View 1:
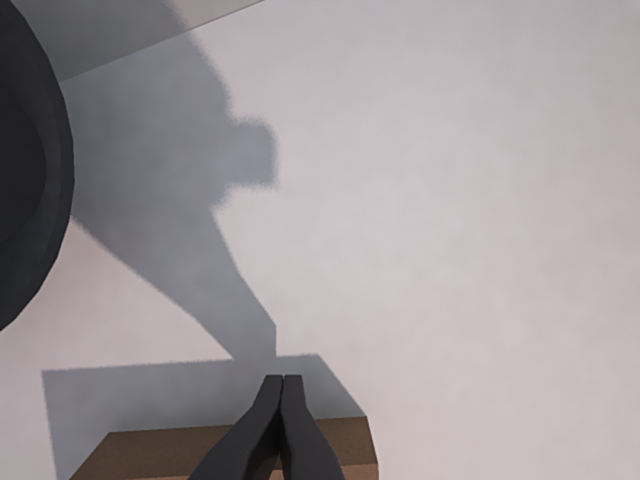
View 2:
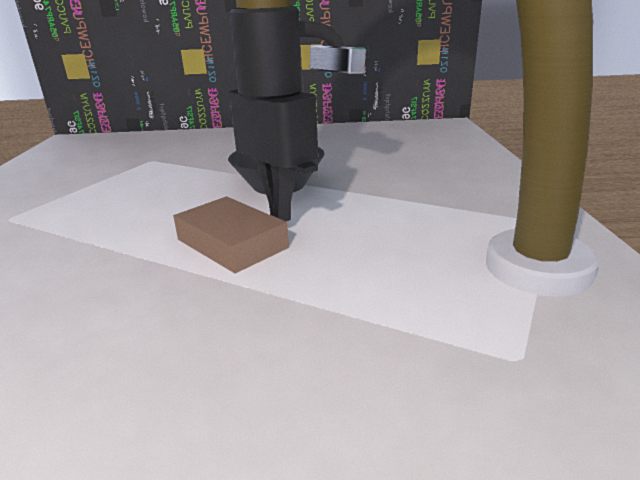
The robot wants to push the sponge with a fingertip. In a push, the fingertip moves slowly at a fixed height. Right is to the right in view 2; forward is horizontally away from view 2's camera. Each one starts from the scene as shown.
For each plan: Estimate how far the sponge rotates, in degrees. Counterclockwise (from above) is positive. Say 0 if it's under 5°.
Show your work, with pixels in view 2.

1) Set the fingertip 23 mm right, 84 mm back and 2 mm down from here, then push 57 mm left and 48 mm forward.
Center of mass: [230, 231]
Path: [299, 261] to [244, 238]
Looking along the push, its line passes 1 mm left of the center of mass.
That leaves almost no lever to turn it.
Answer: 0

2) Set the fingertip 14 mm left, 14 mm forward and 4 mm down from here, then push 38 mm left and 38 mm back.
Center of mass: [230, 231]
Path: [269, 218] to [229, 234]
The line of the push goes through the center of mass.
That leaves almost no lever to turn it.
Answer: 0

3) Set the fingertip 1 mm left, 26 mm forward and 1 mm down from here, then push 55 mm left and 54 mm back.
Center of mass: [230, 231]
Path: [281, 210] to [223, 234]
Looking along the push, its line passes 1 mm left of the center of mass.
That leaves almost no lever to turn it.
Answer: 0

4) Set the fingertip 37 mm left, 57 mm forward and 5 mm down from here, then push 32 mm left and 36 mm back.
Center of mass: [230, 231]
Path: [253, 204] to [220, 218]
Looking along the push, its line passes 42 mm right of the center of mass.
Pushing on the right turns it counterclockwise.
Answer: 18

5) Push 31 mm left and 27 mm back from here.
Center of mass: [230, 231]
Path: [281, 220] to [248, 232]
Looking along the push, its line passes 17 mm left of the center of mass.
Pushing on the left turns it clockwise.
Answer: -17

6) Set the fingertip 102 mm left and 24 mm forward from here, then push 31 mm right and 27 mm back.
Center of mass: [230, 231]
Path: [190, 214] to [214, 223]
Looking along the push, its line passes 1 mm left of the center of mass.
That leaves almost no lever to turn it.
Answer: 0
